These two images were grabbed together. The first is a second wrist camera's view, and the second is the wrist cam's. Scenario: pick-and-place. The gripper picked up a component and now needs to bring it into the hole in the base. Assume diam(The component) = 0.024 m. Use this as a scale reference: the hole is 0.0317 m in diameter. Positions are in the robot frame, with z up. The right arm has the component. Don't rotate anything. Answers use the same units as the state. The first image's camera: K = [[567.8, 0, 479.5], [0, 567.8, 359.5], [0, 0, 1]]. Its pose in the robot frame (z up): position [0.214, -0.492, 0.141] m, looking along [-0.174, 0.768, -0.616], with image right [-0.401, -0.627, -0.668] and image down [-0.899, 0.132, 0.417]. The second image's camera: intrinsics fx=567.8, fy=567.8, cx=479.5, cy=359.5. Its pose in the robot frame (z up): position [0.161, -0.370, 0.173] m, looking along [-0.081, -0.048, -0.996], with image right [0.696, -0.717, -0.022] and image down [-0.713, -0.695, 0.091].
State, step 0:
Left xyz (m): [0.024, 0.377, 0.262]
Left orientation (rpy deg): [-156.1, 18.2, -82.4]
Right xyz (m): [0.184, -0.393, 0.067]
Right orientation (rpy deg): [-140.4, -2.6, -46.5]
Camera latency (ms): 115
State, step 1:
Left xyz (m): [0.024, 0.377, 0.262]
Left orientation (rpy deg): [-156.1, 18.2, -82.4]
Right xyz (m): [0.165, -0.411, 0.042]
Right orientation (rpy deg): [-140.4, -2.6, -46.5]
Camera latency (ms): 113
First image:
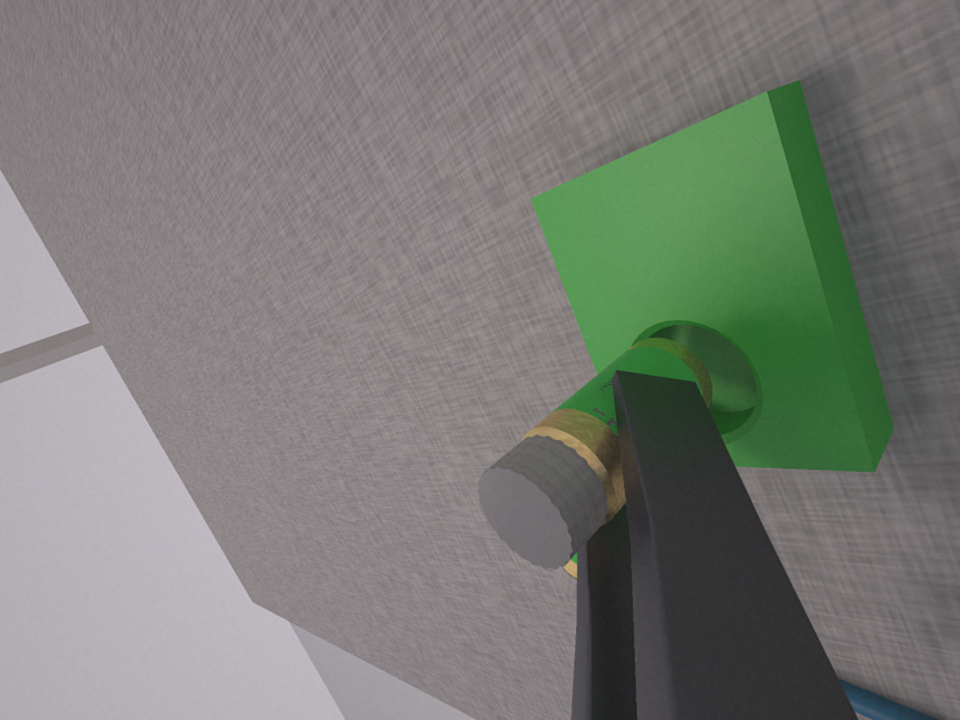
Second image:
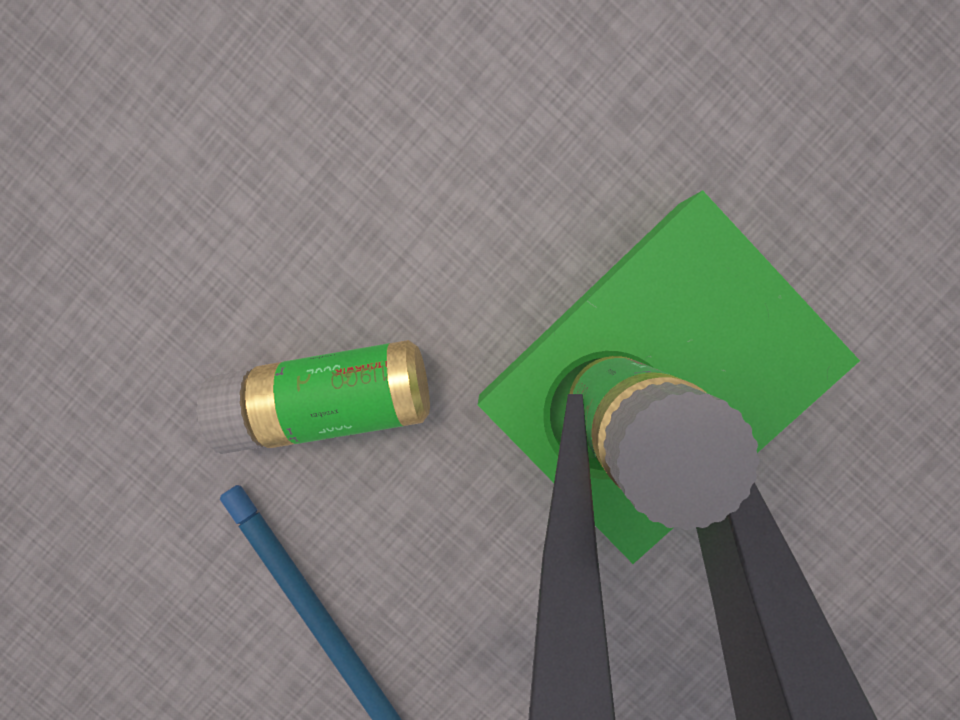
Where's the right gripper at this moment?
[0.165, -0.411, 0.042]

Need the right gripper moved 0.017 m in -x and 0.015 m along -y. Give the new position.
[0.148, -0.426, 0.042]

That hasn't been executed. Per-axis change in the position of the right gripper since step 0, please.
[-0.019, -0.018, -0.025]
